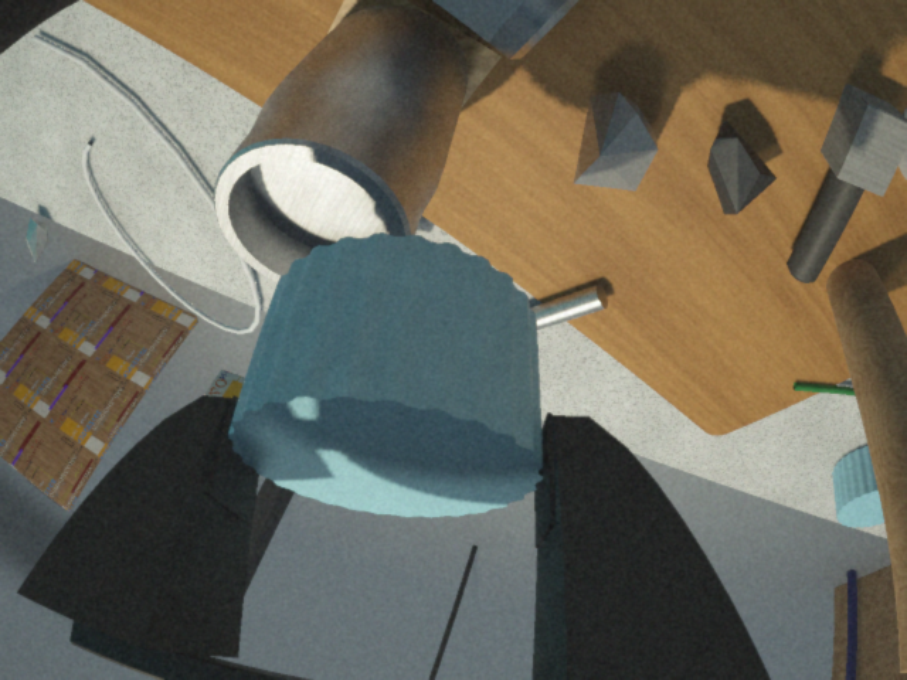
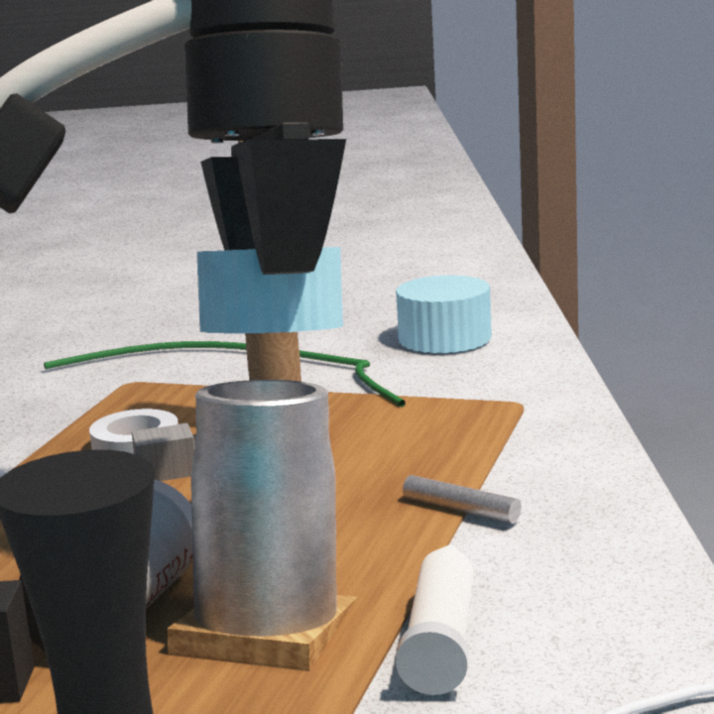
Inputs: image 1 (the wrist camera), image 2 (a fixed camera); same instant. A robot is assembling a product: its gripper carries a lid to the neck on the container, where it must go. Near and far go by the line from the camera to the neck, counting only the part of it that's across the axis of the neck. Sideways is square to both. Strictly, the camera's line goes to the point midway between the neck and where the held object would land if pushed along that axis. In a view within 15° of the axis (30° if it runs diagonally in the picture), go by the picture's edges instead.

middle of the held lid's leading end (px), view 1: (402, 333)
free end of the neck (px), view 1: (306, 230)
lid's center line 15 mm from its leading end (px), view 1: (393, 398)
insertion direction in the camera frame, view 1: [0.14, -0.81, 0.58]
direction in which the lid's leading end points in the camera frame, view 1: [0.06, -0.81, 0.59]
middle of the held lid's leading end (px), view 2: (271, 328)
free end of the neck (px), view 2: (261, 390)
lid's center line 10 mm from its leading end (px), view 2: (270, 302)
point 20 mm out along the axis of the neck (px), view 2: (261, 335)
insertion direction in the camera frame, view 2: [0.01, 0.99, 0.15]
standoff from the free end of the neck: 0.0187 m
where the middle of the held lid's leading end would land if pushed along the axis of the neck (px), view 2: (272, 377)
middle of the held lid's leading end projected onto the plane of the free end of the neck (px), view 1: (419, 266)

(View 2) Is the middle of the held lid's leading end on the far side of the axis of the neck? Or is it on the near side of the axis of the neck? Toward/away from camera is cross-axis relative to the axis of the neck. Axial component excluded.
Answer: far side

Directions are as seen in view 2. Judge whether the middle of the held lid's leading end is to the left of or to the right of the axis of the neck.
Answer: right

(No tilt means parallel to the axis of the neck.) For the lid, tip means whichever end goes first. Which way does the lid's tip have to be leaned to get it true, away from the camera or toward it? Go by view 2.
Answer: Away

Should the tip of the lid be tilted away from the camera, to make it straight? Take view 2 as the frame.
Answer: Yes

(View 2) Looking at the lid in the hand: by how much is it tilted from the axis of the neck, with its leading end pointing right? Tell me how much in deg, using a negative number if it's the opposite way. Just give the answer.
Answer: 1

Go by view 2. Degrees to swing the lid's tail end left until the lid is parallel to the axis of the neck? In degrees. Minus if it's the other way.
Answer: -1

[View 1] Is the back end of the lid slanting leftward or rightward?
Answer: It slants rightward.

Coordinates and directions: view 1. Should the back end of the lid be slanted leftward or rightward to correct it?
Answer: It should be slanted leftward.

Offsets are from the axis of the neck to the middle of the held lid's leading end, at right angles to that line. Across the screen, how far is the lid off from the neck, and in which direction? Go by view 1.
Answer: 26.7 mm to the right

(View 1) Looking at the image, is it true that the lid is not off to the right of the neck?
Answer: No
